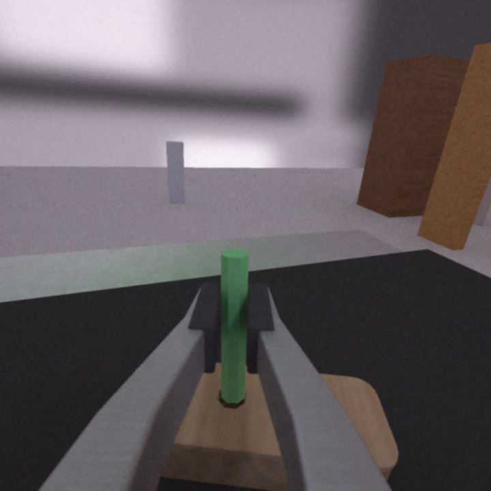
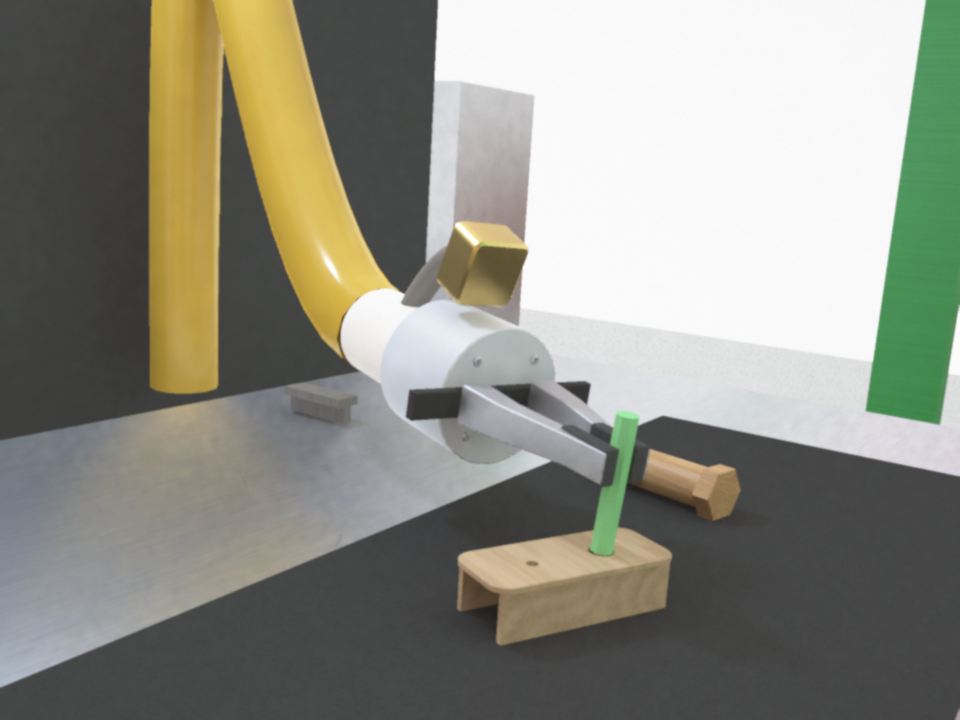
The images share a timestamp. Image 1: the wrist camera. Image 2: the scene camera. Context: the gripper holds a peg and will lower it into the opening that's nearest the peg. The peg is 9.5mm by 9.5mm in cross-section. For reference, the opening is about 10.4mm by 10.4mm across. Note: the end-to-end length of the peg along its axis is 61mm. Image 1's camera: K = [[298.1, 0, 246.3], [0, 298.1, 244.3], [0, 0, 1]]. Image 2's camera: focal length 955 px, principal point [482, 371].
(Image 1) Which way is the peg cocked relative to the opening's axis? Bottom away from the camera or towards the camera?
Towards

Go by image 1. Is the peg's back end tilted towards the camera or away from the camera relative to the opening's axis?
Away

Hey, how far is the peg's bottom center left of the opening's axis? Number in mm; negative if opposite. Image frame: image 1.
0

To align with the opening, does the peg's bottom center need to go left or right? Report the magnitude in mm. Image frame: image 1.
0 mm

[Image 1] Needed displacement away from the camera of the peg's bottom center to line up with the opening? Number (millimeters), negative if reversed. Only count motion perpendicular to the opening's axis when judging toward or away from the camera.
-1

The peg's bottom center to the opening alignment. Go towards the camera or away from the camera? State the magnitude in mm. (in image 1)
Towards, 1 mm
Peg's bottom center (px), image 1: [233, 393]
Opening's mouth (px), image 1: [231, 396]
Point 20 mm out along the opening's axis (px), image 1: [234, 358]
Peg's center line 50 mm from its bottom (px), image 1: [234, 282]
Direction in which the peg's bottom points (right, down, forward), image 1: [-0.02, 0.95, 0.30]
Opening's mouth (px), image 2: [601, 551]
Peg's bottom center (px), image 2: [601, 550]
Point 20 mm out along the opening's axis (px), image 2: [605, 506]
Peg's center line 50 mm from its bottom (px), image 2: [622, 439]
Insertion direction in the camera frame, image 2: [-0.06, 0.98, 0.20]
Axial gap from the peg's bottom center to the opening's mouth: 1 mm
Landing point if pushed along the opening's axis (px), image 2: [601, 551]
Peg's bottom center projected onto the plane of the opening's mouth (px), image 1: [233, 395]
